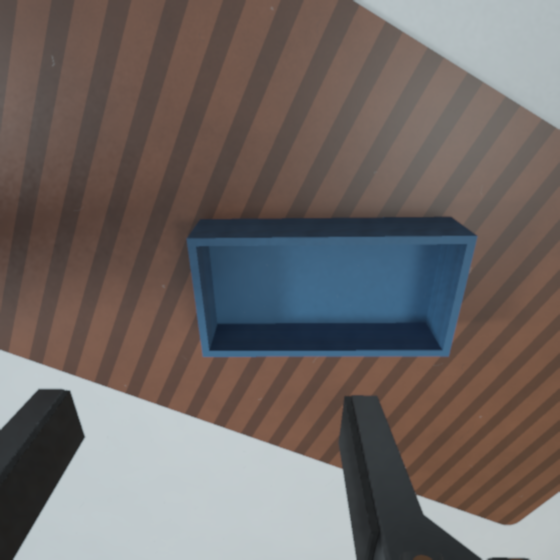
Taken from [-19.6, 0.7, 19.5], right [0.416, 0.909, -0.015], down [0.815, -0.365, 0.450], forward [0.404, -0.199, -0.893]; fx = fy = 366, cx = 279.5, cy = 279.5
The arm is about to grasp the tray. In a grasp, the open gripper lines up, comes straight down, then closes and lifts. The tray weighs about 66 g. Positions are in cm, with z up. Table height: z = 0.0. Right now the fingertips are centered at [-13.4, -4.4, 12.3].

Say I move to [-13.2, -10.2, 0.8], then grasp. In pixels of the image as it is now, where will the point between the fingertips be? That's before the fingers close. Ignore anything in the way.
[161, 293]

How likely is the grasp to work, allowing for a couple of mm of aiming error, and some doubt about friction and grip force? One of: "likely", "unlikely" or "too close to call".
likely

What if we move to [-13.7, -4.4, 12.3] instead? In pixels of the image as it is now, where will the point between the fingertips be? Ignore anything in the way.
[203, 408]

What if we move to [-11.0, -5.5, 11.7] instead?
[219, 461]
